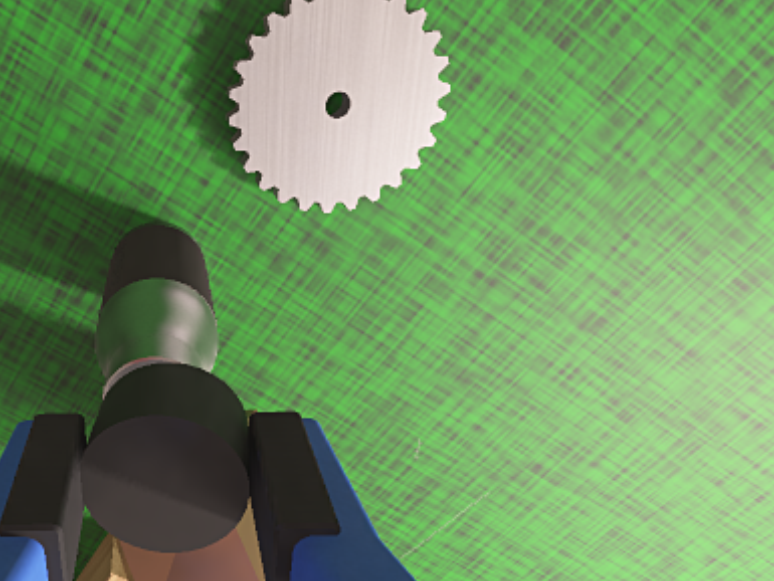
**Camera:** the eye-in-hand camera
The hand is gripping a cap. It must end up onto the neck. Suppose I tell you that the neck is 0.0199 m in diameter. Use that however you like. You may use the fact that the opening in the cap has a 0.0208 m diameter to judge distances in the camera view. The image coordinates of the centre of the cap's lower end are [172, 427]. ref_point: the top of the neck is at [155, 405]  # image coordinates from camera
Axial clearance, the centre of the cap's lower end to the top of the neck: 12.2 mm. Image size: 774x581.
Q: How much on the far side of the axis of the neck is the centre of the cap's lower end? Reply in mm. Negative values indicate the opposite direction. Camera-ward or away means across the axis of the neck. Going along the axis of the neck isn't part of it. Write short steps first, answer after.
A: Leading end at [172, 427], neck at [155, 405]
Gap along the axis ≈ 12.2 mm
Pushed straight on, it lands at [171, 390]
Its miss has a component of 14.9 px nearer to the camera
Scale that way ≈ 4.66 px/mm
Offset = 14.9 / 4.66 = 3.2 mm
Final answer: -3.2

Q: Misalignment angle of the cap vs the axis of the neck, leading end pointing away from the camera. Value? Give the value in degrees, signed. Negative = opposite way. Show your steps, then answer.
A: If it were straight, the cap would be seen about 34° from end-on
It's seen about 34° from end-on
Its back end leans 34 - 34 = 0°
Final answer: 0

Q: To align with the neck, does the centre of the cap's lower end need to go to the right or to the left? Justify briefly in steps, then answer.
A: Leading end at [172, 427], neck at [155, 405]
Gap along the axis ≈ 12.2 mm
Pushed straight on, it lands at [171, 390]
Its miss has a component of 16.4 px to the right
Scale that way ≈ 5.43 px/mm
Offset = 16.4 / 5.43 = 3.0 mm
Final answer: left

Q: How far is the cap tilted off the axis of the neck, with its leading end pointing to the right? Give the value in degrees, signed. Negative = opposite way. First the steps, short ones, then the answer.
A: Leading end at [172, 427]
10 mm back along its center line: [166, 464]
If it were straight, that would be at [173, 464]
The difference has a component of 7.1 px to the left
At about 6.57 px/mm, that's 7.1 / 6.57 = 1.1 mm
Its back end leans asin(1.1 / 10) = 6° that way, so its leading end points to the right
Final answer: 6

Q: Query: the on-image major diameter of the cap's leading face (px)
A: 150

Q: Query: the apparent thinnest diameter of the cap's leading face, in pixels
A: 124

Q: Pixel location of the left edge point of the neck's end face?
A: [101, 405]

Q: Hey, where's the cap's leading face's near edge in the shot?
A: [172, 361]

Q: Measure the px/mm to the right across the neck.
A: 5.4
